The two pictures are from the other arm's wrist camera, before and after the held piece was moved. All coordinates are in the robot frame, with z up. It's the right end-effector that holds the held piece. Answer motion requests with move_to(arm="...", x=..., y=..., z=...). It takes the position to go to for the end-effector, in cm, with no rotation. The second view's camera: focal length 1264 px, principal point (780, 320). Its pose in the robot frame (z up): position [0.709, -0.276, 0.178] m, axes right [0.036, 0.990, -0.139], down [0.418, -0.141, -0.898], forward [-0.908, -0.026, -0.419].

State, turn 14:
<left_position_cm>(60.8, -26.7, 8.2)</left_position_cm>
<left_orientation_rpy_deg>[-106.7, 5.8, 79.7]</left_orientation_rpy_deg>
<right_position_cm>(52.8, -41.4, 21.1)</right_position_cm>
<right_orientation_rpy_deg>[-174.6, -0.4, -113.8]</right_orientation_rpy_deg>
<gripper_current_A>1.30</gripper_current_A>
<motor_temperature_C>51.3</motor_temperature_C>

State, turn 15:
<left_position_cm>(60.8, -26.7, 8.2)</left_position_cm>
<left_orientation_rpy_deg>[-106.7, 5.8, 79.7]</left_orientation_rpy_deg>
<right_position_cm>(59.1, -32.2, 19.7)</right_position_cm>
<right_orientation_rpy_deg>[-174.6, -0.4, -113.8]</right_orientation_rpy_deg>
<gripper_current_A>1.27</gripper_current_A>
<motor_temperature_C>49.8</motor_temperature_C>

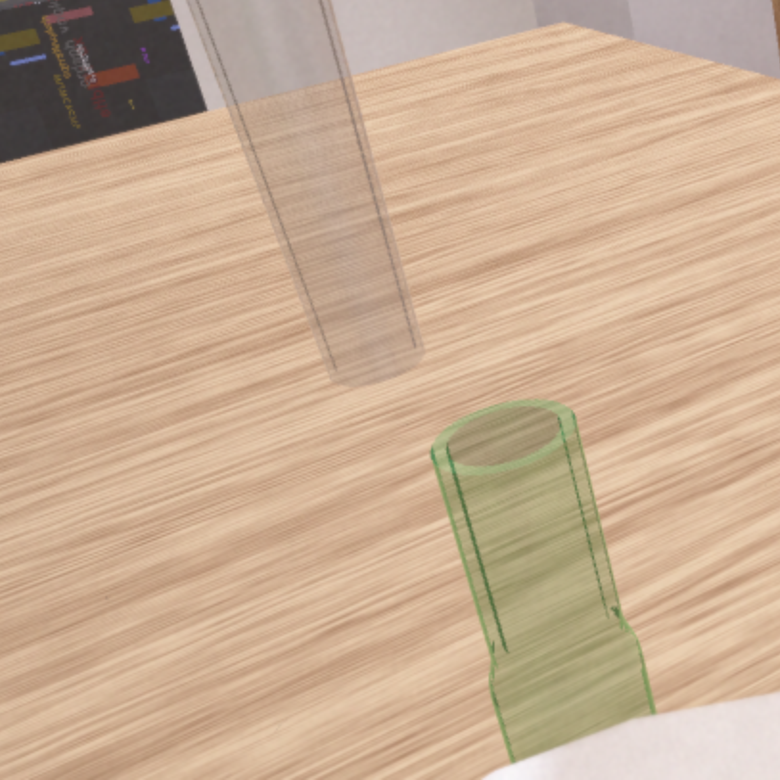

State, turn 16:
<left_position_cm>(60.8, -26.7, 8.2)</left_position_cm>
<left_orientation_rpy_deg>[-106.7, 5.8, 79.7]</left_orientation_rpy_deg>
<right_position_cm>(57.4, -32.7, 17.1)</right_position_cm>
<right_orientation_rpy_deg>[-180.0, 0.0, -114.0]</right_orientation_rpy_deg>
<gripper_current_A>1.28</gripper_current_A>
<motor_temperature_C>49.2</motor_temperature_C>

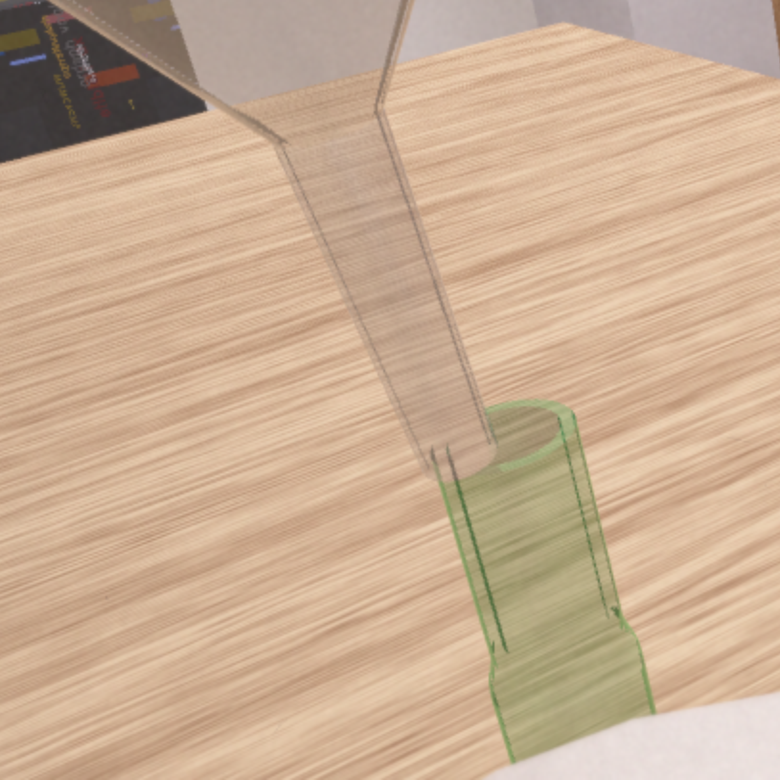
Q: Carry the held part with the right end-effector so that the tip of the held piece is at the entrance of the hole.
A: move_to(arm="right", x=56.5, y=-32.3, z=16.8)

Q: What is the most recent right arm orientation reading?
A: [-180.0, 0.0, -114.0]

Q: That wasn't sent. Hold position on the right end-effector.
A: move_to(arm="right", x=57.4, y=-32.7, z=17.1)

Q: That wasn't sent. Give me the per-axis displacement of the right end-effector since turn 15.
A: (-1.7, -0.5, -2.6)
